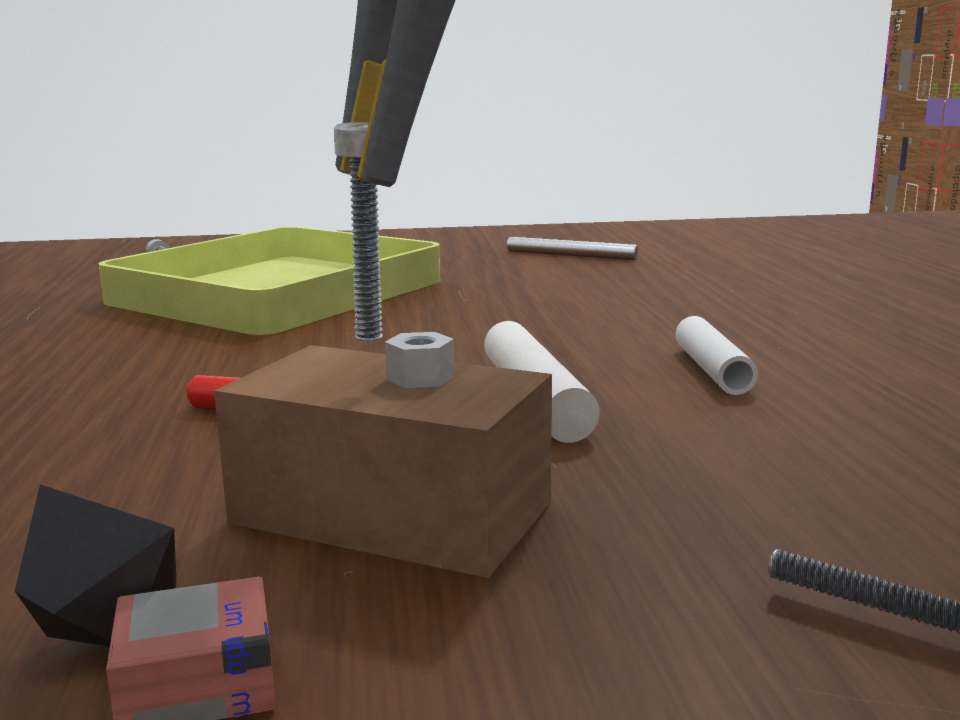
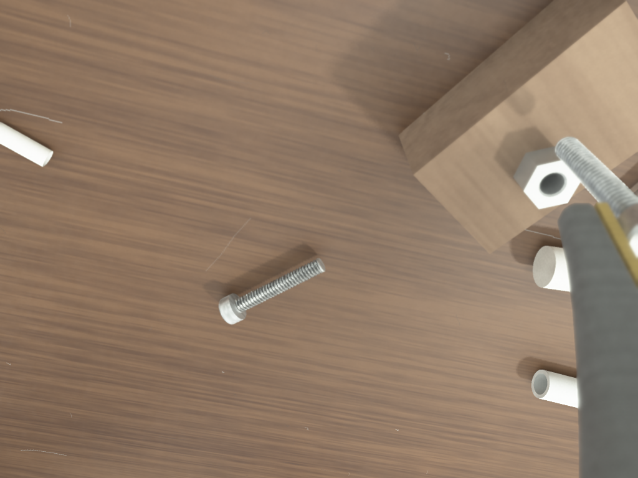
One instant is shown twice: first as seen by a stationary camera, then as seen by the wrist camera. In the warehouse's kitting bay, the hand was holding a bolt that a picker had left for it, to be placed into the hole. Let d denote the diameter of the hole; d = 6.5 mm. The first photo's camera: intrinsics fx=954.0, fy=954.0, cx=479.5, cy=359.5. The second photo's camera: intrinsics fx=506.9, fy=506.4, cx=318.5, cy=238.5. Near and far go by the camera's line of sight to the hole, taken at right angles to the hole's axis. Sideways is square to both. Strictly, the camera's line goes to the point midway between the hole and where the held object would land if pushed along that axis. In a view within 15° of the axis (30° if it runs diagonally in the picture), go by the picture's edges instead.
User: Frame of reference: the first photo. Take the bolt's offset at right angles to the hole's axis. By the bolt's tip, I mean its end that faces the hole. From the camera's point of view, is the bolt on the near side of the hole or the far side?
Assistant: The near side.

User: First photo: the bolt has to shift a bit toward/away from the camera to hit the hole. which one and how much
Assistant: away, 3.6 mm

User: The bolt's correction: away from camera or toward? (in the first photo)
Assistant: Away from the camera.

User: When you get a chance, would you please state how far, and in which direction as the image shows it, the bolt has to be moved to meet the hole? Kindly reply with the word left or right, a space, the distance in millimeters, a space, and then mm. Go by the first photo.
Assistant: right 11.1 mm

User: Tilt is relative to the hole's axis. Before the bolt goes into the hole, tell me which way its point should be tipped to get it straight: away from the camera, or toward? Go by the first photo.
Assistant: Toward
